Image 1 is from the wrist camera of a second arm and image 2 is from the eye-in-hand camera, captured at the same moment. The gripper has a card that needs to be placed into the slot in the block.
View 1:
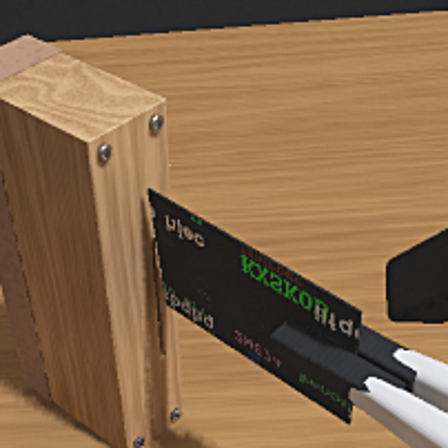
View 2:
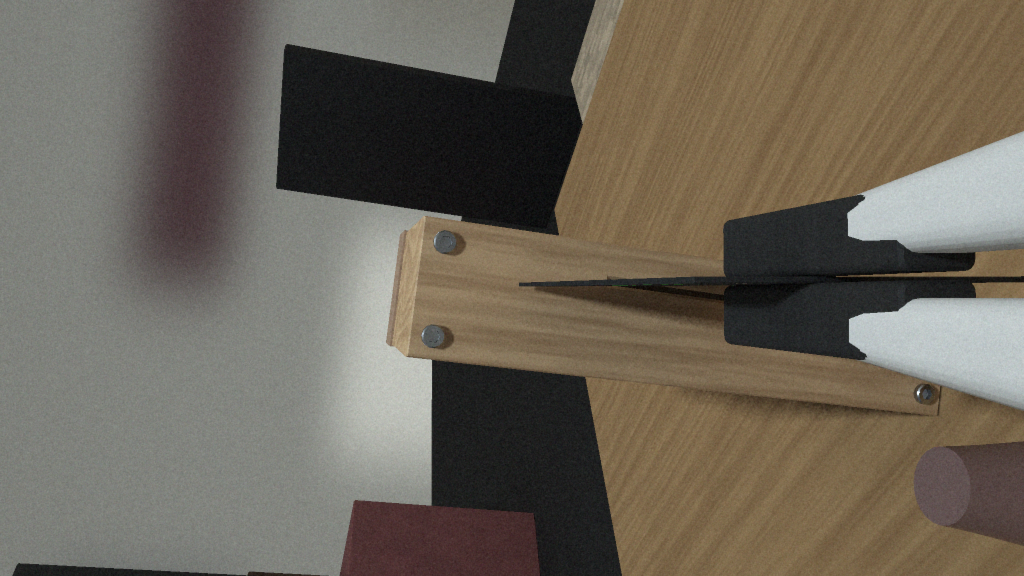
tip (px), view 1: (157, 250)
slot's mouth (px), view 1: (159, 301)
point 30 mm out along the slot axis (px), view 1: (218, 337)
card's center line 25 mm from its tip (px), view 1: (209, 282)
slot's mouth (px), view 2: (712, 296)
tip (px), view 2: (626, 284)
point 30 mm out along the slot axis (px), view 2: (776, 296)
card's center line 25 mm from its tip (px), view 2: (672, 283)
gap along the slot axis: 1 mm
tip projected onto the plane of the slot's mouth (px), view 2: (624, 284)
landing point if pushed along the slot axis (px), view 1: (154, 248)
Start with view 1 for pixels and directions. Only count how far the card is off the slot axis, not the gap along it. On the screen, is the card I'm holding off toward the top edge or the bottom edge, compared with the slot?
top
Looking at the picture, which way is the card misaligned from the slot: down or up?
Up
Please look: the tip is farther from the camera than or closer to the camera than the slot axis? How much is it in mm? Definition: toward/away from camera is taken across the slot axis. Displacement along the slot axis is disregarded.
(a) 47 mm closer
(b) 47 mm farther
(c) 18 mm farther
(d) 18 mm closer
d
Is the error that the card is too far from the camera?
No
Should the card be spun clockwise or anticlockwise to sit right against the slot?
clockwise
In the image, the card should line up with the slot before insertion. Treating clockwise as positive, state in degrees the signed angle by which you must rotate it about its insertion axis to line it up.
+8°
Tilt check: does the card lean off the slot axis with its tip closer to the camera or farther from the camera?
closer
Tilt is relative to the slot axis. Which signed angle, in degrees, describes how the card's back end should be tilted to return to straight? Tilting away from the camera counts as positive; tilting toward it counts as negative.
-2°
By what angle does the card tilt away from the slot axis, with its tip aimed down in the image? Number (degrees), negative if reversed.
-2
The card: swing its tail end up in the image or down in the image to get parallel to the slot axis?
up
